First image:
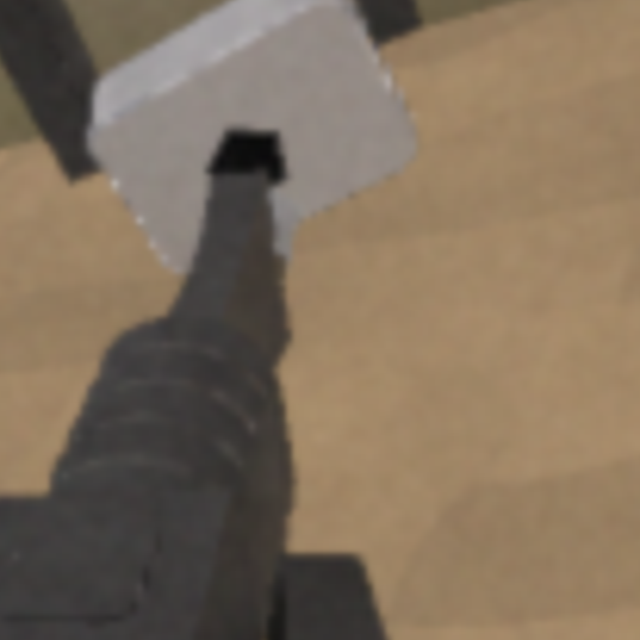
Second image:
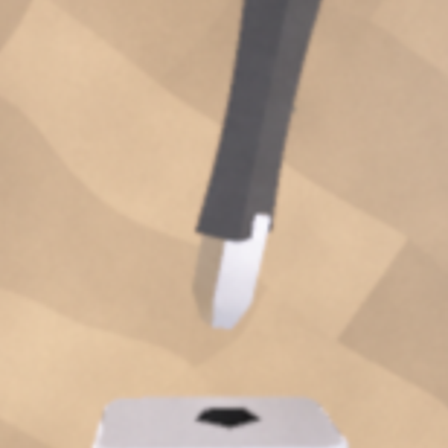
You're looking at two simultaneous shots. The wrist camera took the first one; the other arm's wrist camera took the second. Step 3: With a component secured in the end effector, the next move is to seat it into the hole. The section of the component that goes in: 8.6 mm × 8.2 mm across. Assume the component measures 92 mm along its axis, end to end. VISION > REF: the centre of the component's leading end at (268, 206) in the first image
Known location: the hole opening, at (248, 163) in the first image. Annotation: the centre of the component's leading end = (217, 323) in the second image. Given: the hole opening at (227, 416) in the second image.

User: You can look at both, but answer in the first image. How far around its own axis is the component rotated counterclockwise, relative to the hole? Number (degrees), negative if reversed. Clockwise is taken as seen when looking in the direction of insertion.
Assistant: -21
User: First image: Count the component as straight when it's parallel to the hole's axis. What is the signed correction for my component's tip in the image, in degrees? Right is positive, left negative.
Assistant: -11°
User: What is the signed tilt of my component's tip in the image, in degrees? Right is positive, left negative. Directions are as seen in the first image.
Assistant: 11°
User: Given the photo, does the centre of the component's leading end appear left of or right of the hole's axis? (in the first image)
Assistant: Right
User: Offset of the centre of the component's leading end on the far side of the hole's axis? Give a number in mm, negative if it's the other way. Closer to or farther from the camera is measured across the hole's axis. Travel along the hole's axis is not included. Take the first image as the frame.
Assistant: -0.6
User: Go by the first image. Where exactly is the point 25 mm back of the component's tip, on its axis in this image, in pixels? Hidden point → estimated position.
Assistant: (234, 316)
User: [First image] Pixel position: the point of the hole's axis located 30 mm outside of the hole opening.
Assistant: (265, 280)
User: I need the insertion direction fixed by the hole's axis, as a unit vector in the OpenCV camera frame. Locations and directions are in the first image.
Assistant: [0.06, -0.51, 0.86]
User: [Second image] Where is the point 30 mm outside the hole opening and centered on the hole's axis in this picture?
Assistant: (231, 206)
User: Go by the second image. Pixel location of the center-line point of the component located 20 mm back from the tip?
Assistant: (247, 178)
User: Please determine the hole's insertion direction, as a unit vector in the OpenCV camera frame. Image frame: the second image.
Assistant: [-0.01, 0.96, 0.28]
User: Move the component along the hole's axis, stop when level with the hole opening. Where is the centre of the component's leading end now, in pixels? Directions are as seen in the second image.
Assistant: (216, 417)
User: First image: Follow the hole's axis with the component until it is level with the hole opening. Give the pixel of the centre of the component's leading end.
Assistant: (260, 156)
